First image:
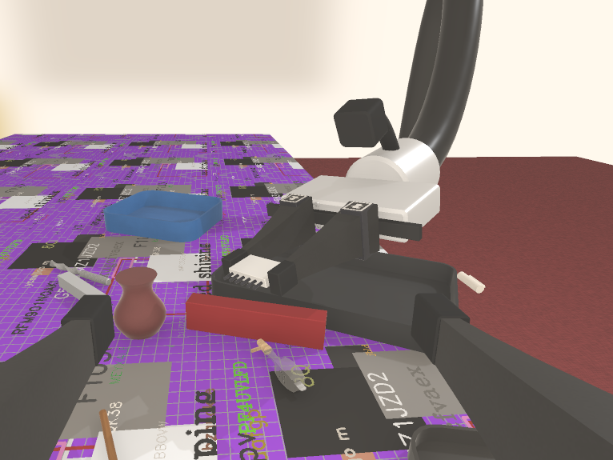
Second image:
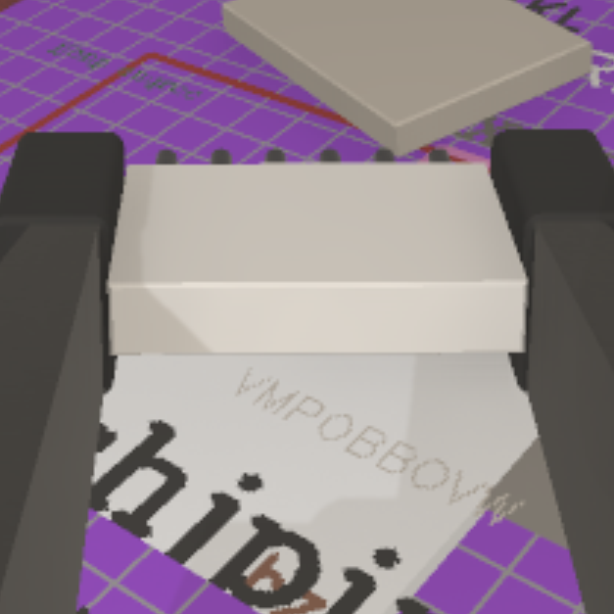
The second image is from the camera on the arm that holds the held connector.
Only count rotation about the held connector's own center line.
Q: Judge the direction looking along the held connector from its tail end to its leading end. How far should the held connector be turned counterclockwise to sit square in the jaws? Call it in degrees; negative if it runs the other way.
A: 0
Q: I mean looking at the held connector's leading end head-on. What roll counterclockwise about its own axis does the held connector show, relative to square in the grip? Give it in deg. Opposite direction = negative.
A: 0
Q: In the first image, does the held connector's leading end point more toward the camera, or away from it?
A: Toward
